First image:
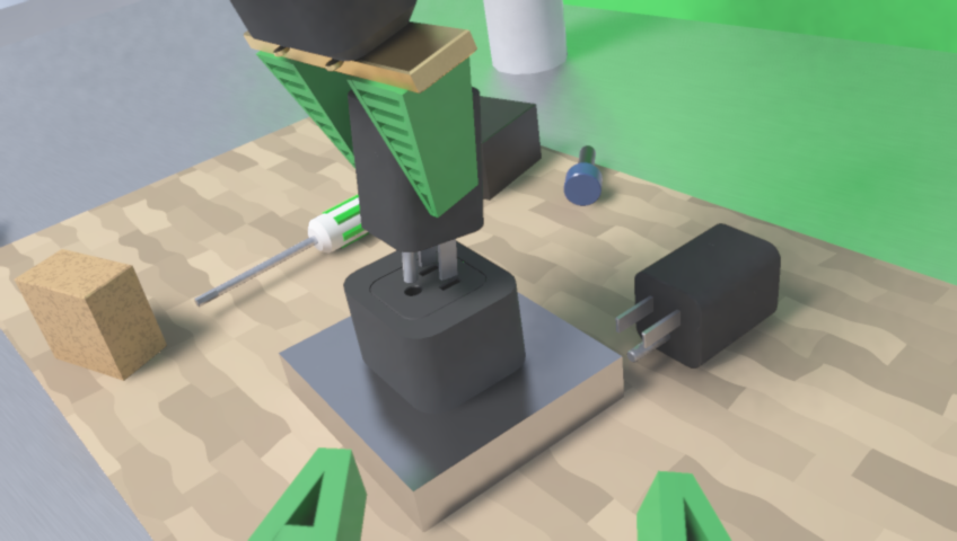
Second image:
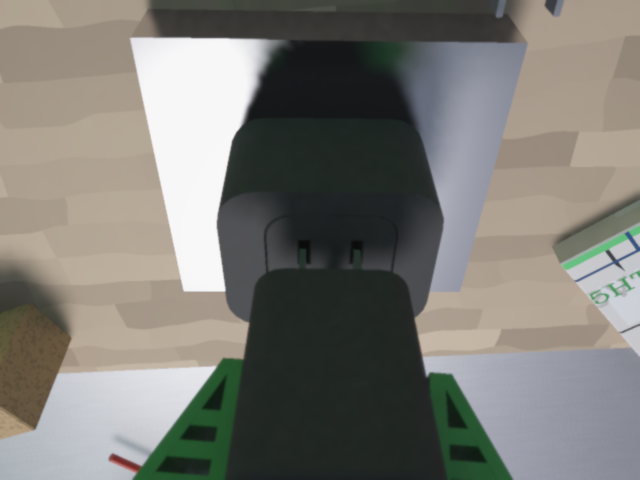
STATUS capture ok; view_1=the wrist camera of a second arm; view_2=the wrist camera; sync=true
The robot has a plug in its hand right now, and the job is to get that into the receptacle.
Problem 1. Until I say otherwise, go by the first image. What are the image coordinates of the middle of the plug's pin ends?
[425, 275]
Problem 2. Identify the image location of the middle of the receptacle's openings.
[427, 283]
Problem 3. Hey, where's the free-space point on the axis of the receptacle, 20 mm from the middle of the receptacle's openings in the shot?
[417, 233]
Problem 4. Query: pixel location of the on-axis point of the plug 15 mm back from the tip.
[423, 235]
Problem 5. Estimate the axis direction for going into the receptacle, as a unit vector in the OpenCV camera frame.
[0.13, 0.83, 0.55]
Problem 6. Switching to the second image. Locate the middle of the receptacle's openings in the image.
[329, 267]
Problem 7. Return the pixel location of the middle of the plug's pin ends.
[328, 276]
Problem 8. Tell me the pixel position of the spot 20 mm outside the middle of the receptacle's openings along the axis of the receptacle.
[332, 331]
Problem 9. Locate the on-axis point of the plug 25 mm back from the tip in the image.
[330, 350]
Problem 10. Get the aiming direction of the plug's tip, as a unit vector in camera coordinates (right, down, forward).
[0.00, -0.56, 0.83]
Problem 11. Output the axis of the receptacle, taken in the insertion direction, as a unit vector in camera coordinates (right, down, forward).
[-0.01, -0.67, 0.74]
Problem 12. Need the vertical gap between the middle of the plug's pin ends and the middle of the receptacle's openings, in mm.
3.0
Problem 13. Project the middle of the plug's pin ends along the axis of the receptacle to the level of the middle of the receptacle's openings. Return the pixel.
[328, 267]
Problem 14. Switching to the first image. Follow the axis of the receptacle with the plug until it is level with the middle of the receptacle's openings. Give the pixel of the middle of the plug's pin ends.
[427, 282]
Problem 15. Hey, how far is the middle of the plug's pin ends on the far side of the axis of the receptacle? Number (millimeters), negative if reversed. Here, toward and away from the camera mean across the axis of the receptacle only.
0.3
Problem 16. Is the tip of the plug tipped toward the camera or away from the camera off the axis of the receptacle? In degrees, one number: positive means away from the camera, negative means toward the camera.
-5
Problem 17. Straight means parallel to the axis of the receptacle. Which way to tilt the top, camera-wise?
Toward the camera.
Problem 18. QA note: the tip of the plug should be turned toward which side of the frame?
Right
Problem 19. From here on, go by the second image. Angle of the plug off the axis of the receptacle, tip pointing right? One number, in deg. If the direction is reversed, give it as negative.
0
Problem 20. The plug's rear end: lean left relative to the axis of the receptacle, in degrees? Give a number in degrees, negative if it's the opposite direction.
0
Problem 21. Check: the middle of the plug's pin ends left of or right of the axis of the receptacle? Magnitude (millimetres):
0.3 mm left
